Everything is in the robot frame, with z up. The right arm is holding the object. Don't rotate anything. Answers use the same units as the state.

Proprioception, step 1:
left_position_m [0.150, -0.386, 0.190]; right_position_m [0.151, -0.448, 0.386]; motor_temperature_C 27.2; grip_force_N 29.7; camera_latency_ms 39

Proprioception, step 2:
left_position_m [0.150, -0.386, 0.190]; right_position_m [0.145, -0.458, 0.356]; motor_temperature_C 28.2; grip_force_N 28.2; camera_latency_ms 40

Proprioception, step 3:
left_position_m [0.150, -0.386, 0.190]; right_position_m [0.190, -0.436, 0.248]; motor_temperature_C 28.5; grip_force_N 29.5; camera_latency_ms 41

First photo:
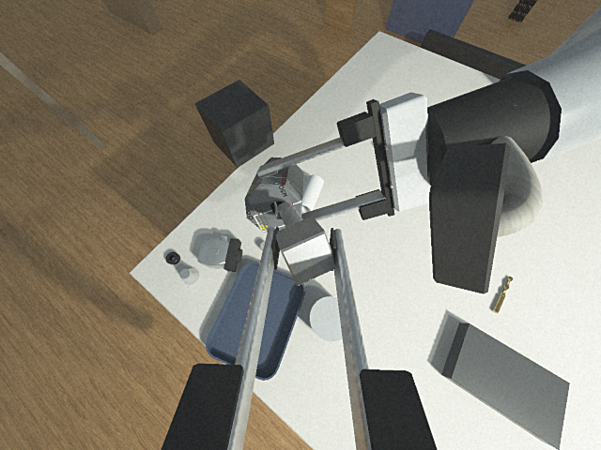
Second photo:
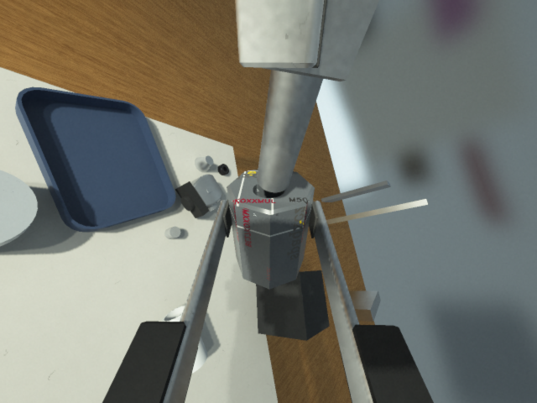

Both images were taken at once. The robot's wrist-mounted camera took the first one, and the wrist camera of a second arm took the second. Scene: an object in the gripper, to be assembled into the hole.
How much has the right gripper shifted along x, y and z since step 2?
[0.045, 0.022, -0.108]
